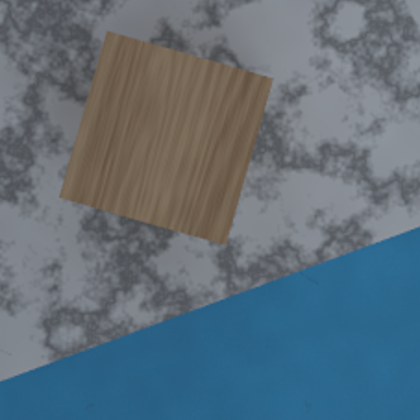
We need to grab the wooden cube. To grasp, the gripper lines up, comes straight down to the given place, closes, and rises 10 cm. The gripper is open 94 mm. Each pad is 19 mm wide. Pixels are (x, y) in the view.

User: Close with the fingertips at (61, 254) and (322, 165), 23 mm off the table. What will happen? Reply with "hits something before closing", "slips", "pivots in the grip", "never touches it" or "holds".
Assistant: slips
